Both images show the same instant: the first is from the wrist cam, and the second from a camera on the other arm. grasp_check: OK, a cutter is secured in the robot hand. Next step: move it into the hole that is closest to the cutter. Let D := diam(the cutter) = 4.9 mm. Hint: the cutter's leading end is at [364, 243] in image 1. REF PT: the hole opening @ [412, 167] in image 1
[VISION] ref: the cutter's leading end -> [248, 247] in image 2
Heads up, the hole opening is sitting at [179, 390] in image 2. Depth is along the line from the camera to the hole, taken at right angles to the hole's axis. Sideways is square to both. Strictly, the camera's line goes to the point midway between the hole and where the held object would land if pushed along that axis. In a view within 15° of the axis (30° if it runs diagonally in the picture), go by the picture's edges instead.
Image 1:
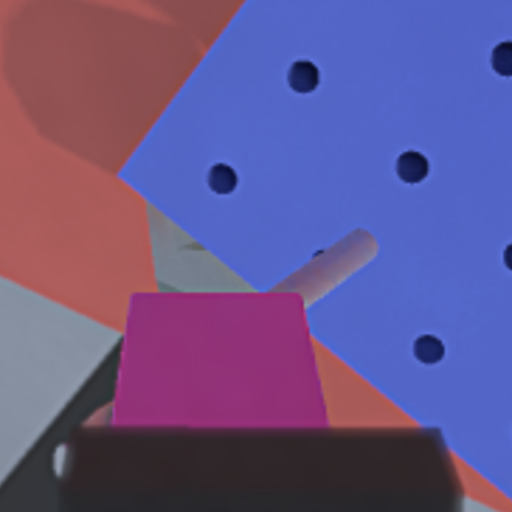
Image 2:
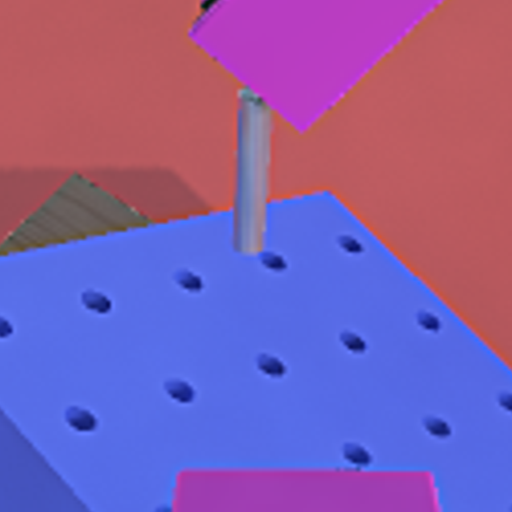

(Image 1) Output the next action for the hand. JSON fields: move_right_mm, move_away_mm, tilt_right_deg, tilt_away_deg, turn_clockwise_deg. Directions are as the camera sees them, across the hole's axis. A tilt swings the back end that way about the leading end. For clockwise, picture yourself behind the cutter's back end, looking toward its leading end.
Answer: {"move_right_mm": 0.7, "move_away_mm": -2.0, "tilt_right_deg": 16, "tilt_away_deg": -14, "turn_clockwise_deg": 0}

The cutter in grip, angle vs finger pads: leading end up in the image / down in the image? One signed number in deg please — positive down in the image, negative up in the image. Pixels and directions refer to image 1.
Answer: -10
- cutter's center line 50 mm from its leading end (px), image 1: [136, 408]
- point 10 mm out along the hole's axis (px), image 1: [401, 187]
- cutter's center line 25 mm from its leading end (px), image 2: [255, 110]
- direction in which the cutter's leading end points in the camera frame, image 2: [-0.04, 0.70, 0.72]
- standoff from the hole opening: 30.8 mm
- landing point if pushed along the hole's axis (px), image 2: [169, 392]
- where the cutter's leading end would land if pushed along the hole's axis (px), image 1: [402, 175]

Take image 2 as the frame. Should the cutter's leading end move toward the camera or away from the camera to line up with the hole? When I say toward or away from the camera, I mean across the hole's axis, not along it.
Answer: away

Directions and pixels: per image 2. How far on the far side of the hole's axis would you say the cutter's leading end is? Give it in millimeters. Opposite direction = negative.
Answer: -1.7
